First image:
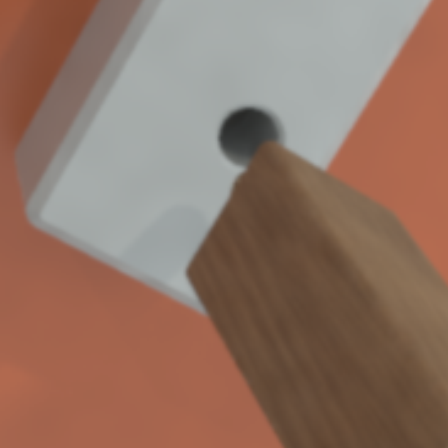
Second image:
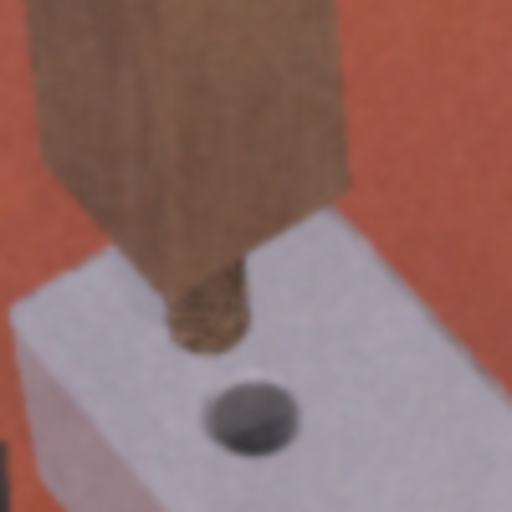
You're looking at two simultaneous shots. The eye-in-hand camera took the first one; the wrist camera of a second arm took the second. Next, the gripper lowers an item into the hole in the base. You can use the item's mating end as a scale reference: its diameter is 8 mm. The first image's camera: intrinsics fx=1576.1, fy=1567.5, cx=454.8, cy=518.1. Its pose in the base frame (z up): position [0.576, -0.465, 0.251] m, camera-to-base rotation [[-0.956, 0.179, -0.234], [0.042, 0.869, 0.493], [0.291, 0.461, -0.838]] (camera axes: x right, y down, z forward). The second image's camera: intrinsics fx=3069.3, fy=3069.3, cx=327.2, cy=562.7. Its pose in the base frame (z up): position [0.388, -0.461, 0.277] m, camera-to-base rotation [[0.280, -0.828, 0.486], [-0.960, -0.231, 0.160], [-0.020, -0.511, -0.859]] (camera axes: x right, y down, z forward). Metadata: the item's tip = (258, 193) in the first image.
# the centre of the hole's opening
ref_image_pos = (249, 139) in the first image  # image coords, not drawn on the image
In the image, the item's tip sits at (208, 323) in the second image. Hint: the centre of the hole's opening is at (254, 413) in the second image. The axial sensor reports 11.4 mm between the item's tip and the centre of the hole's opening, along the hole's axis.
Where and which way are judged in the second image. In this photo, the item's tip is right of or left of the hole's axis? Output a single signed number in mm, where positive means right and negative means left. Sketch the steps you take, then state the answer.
Tip at (208, 323), hole at (254, 413)
Gap along the axis ≈ 11.4 mm
Pushed straight in, it lands at (215, 391)
Its miss has a component of 37.5 px left
Scale that way ≈ 10.34 px/mm
Offset = 37.5 / 10.34 = 3.6 mm
Final answer: -3.6
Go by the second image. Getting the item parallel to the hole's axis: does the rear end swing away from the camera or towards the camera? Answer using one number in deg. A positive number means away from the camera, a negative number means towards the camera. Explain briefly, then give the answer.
If it were straight, the item would be seen about 35° from end-on
It's seen about 35° from end-on
Its rear end leans 35 - 35 = 0°
Final answer: 0
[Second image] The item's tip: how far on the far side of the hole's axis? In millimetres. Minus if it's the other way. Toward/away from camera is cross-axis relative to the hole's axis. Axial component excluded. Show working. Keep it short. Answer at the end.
The second image: tip at (208, 323), hole at (254, 413)
The first image: tip at (258, 193), hole at (249, 139)
Let g be the gap along the axis, d the offset away from the second image's camera, and s the offset to the right in the second image
s ≈ -3.6 mm
In the second image it looks 8.7 mm out along the axis: 0.55 g + 0.83 d + 0.01 s = 8.7
In the first image it looks -3.4 mm across the axis (right is positive): -0.99 d + 0.14 s = -3.4
Solving: g = 11.5 mm, d = 2.9 mm
Final answer: 2.9
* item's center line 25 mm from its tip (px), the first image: (295, 251)
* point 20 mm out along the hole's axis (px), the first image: (277, 178)
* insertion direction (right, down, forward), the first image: [-0.29, -0.46, 0.84]
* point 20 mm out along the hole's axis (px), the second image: (245, 291)
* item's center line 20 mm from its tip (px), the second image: (196, 192)
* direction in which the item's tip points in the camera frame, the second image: [0.02, 0.51, 0.86]
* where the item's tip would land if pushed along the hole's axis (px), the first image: (243, 170)
